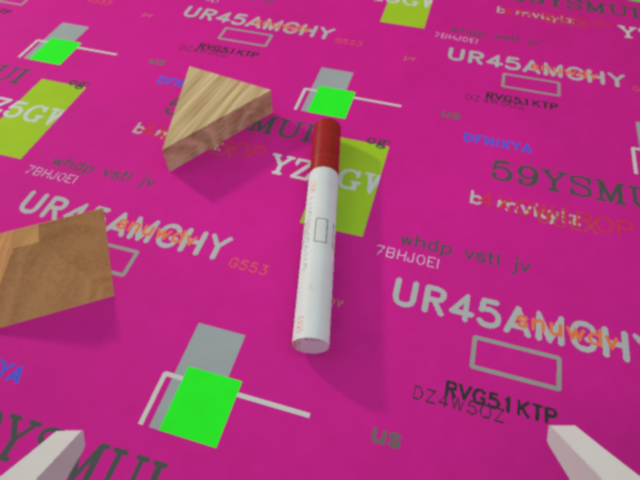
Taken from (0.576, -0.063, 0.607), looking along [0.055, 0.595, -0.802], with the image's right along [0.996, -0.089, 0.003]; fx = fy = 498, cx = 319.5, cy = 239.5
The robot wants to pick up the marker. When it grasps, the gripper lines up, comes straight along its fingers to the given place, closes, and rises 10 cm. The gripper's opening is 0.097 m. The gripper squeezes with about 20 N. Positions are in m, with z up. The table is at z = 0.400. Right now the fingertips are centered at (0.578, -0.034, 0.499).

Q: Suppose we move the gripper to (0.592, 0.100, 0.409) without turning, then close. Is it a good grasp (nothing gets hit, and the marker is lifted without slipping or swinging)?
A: Yes
